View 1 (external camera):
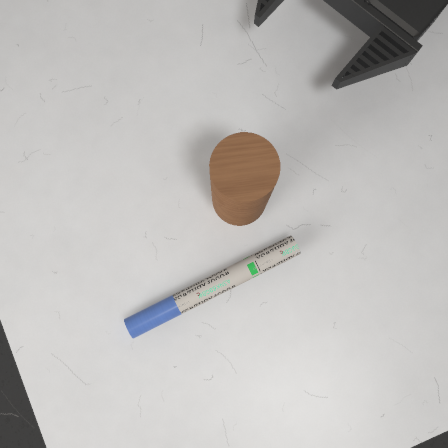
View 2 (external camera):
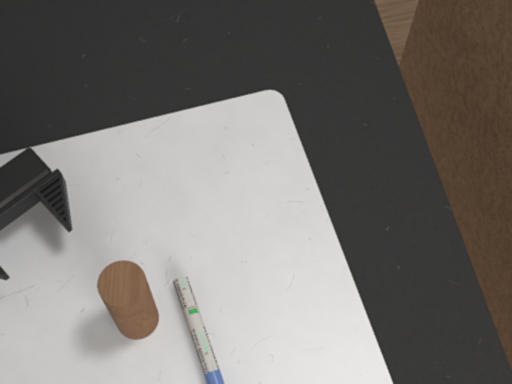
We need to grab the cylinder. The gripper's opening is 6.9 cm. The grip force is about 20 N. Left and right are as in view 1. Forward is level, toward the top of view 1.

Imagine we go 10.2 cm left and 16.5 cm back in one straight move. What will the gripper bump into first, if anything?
The cylinder
